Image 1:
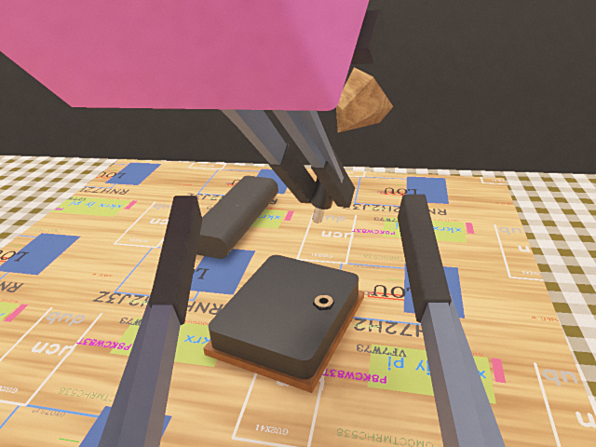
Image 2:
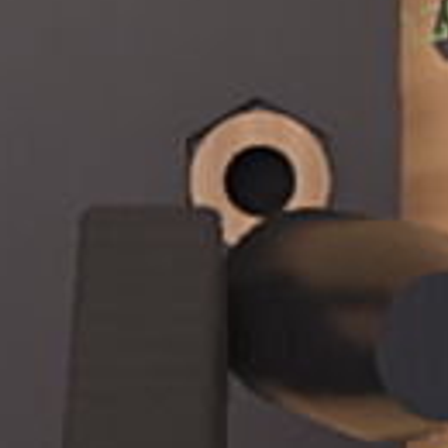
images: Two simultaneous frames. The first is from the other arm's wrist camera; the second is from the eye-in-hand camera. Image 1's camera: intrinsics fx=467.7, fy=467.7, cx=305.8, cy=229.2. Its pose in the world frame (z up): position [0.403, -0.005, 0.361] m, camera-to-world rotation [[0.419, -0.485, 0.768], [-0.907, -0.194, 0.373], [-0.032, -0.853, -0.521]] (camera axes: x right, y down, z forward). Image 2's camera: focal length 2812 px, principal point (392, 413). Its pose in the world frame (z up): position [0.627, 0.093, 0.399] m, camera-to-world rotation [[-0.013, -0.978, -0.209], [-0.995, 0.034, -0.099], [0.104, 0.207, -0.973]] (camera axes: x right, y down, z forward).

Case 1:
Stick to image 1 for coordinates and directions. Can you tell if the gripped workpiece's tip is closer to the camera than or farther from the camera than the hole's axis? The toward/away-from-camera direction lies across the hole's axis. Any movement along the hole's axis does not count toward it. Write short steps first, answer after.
Tip at (316, 221), hole at (323, 300)
Gap along the axis ≈ 53.8 mm
Pushed straight in, it lands at (318, 299)
Its miss has a component of 1.8 px farther from the camera
Scale that way ≈ 1.09 px/mm
Offset = 1.8 / 1.09 = 1.7 mm
Answer: Farther
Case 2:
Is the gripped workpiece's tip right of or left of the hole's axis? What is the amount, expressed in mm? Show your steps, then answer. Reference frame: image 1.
Tip at (316, 221), hole at (323, 300)
Gap along the axis ≈ 53.8 mm
Pushed straight in, it lands at (318, 299)
Its miss has a component of 5.3 px left
Scale that way ≈ 1.68 px/mm
Offset = 5.3 / 1.68 = 3.2 mm
Answer: Left, 3.2 mm
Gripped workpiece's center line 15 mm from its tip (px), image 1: (323, 197)
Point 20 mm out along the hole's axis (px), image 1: (323, 273)
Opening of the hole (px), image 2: (259, 181)
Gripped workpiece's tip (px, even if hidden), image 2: (252, 293)
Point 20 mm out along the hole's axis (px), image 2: (276, 216)
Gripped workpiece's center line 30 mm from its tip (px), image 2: (424, 340)
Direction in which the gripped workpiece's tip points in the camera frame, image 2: [-0.33, -0.12, 0.94]
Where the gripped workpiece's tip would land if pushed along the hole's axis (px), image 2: (214, 179)
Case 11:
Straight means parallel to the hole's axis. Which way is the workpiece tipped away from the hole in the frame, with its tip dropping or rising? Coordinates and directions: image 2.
dropping
